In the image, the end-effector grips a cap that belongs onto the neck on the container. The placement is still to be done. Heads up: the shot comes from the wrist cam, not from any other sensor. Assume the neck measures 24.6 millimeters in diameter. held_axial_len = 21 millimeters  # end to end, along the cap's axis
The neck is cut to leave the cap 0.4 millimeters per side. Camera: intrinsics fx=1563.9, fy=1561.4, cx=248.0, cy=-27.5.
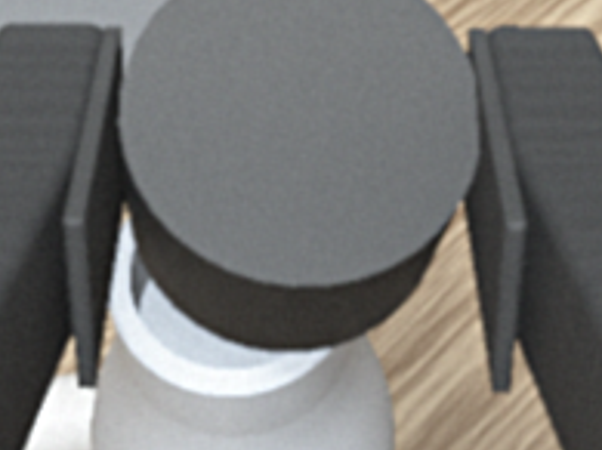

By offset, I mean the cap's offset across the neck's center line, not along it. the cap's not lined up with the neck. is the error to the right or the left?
to the right
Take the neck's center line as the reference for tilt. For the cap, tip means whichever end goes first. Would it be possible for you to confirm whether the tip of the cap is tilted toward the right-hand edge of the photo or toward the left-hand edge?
It is tilted toward the left-hand edge.
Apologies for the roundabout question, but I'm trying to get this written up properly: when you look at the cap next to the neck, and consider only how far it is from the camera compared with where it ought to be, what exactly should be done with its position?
Move it closer to the camera
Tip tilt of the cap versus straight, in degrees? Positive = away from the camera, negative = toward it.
+9°
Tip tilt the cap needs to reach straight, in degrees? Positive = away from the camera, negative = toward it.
-9°
